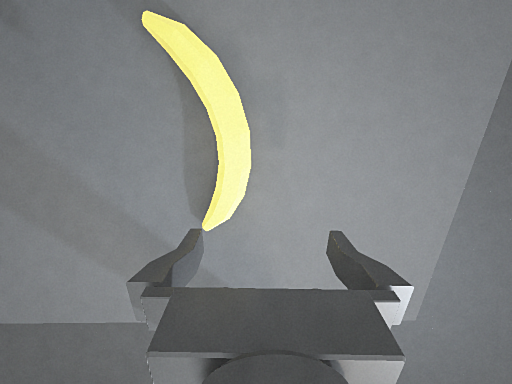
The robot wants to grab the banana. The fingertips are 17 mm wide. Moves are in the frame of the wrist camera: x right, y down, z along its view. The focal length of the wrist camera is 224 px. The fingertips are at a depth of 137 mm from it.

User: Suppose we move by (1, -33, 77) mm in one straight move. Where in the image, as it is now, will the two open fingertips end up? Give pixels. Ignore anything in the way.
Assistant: (222, 189) and (302, 190)

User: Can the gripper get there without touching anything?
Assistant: No.

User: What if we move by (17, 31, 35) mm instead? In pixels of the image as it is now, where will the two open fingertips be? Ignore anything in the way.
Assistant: (236, 271) and (335, 272)

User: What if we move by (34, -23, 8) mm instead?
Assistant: (259, 202) and (377, 204)

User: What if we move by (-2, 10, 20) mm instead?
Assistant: (206, 249) and (315, 250)

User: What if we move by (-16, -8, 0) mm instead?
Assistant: (176, 226) and (301, 228)
